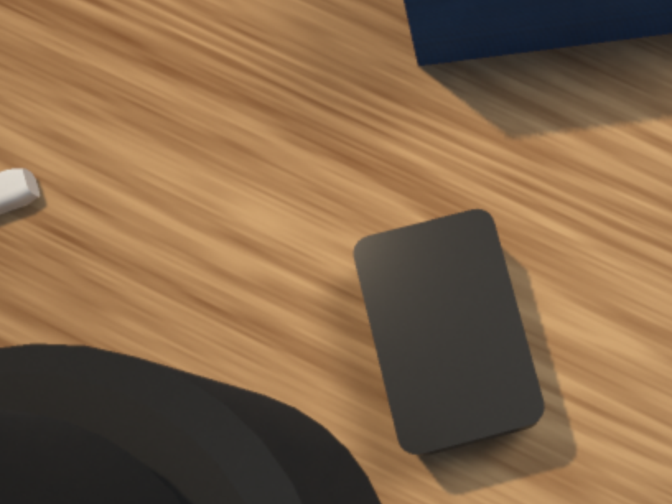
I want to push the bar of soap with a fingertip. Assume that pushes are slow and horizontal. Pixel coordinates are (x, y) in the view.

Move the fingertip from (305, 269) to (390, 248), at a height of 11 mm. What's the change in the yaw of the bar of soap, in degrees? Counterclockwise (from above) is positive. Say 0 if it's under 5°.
-17
